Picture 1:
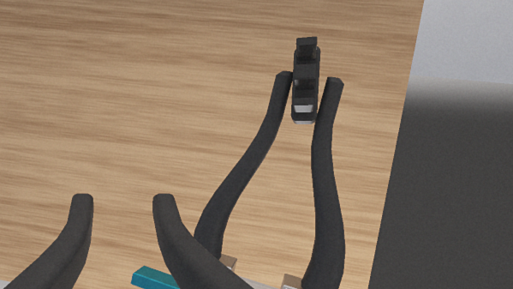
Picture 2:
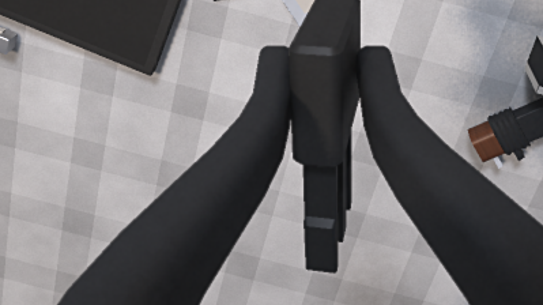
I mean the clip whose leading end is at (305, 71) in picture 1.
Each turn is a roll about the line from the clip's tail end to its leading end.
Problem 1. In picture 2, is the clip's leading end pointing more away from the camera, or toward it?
Away
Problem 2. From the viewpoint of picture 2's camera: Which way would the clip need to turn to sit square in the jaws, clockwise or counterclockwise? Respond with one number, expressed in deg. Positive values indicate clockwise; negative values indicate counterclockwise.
-11
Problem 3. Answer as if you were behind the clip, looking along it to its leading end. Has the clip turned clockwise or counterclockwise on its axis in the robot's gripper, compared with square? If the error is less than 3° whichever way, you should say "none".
Clockwise
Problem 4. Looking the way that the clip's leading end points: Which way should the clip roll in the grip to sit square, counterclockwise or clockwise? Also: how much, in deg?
Counterclockwise, 11°
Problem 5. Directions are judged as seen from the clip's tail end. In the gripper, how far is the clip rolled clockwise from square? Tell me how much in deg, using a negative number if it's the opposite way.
11
